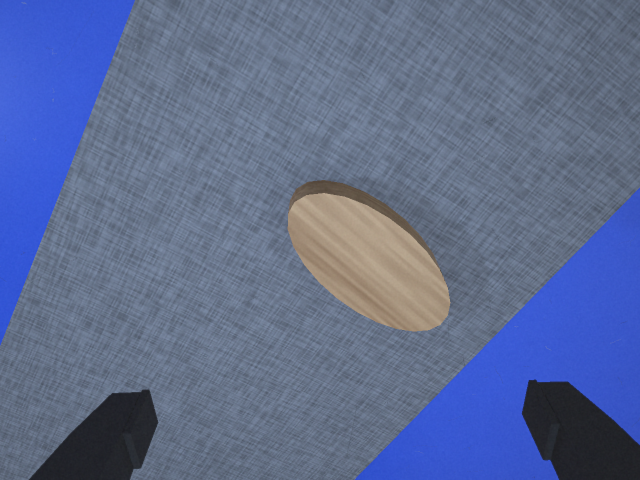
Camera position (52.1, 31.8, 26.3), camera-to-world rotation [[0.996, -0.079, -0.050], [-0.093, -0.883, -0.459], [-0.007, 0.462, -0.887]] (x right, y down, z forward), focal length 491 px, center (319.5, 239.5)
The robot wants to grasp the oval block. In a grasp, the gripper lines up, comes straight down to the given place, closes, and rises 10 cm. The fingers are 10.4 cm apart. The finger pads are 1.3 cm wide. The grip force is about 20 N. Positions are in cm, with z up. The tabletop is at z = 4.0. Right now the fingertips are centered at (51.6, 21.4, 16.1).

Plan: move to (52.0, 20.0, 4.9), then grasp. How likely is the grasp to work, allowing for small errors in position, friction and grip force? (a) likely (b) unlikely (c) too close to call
a

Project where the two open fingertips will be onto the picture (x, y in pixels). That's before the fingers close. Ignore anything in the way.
(239, 255) and (449, 248)

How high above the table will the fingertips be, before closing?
0.9 cm
